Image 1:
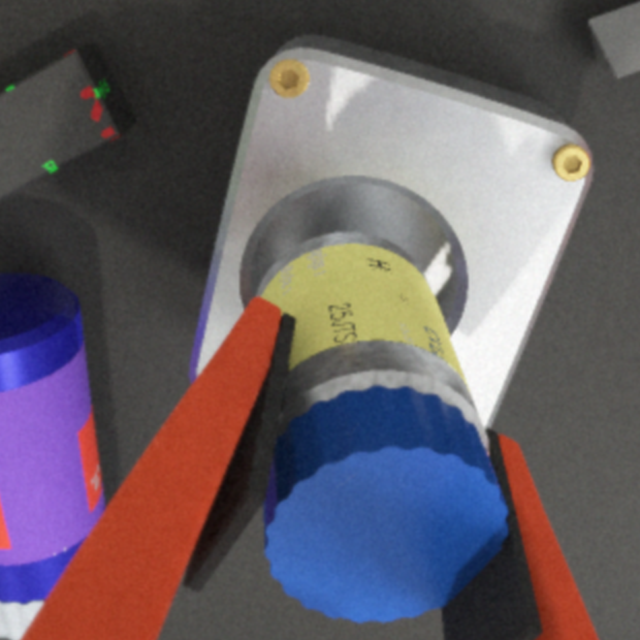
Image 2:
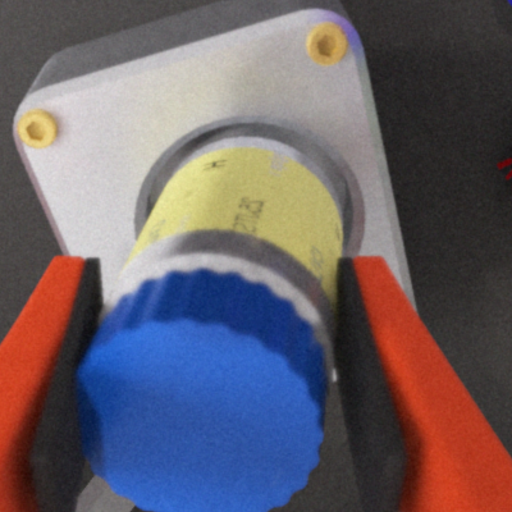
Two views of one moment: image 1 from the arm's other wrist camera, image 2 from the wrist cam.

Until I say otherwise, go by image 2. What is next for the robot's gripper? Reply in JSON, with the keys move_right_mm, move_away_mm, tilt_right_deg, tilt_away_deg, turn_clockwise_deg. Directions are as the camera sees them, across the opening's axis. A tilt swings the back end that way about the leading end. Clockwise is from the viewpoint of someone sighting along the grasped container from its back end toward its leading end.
{"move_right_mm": -0.4, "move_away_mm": 3.2, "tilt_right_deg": 8, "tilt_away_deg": 1, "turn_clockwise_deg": 0}
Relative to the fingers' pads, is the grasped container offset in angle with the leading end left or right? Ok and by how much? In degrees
Right, 8 deg
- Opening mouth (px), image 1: (353, 286)
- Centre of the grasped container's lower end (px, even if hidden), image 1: (343, 308)
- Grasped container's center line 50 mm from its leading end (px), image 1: (380, 500)
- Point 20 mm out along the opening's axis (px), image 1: (351, 335)
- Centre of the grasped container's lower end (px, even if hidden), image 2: (251, 220)
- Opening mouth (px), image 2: (249, 227)
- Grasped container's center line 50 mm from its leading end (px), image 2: (204, 390)
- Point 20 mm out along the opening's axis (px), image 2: (253, 283)
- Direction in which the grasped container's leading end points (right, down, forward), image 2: [0.15, -0.51, 0.85]
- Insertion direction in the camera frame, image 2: [0.00, -0.53, 0.85]
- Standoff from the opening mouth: 3.8 mm
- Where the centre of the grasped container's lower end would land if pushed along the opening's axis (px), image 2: (250, 211)
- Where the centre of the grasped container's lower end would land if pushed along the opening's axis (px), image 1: (343, 300)
